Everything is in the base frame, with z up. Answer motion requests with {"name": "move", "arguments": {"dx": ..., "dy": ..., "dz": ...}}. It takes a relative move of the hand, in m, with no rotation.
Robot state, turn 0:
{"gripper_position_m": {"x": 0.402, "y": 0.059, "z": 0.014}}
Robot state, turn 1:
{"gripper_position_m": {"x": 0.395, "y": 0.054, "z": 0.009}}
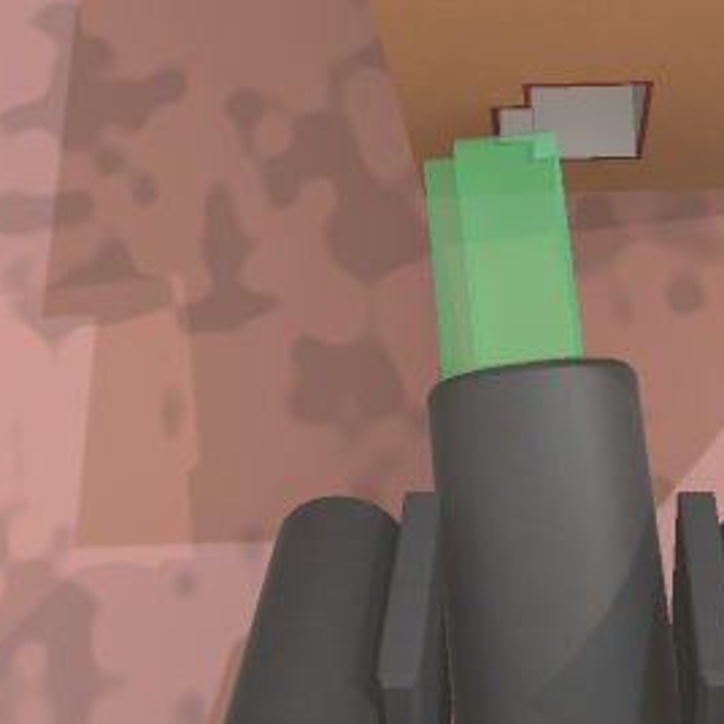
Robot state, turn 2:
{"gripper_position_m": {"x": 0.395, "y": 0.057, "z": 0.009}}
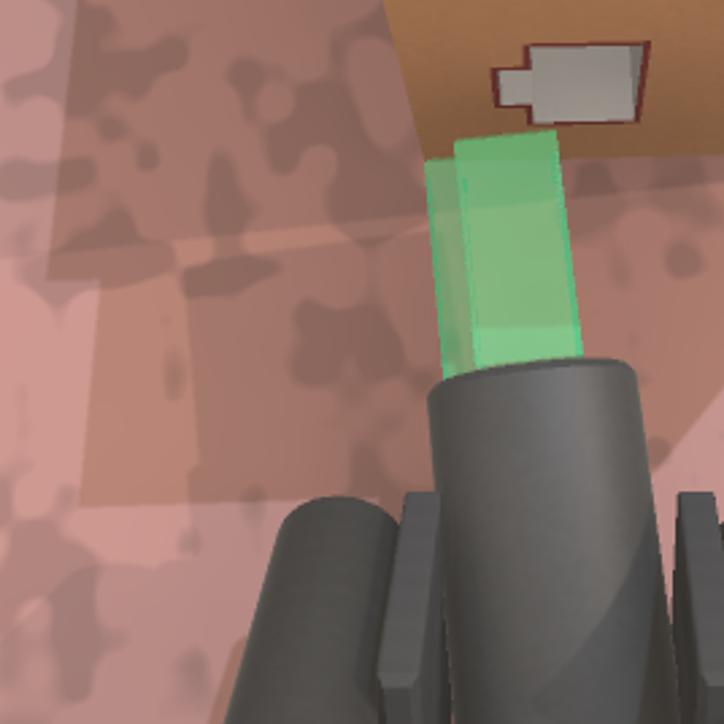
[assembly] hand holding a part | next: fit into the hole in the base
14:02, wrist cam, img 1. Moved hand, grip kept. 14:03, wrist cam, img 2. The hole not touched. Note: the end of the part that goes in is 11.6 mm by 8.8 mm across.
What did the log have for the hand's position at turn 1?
{"x": 0.395, "y": 0.054, "z": 0.009}
